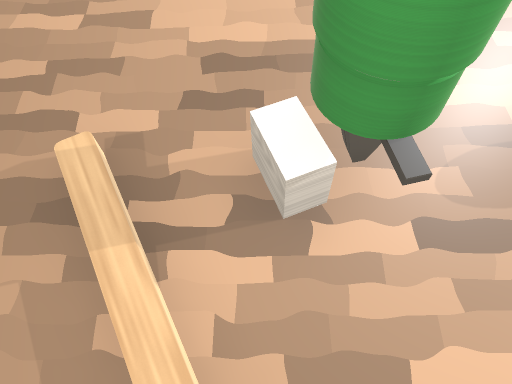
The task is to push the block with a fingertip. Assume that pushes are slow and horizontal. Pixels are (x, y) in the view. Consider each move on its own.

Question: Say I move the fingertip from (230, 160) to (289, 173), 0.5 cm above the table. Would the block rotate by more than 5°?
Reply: Yes.

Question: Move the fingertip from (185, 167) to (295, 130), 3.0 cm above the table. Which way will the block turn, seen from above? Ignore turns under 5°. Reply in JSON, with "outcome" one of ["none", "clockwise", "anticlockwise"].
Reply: {"outcome": "clockwise"}
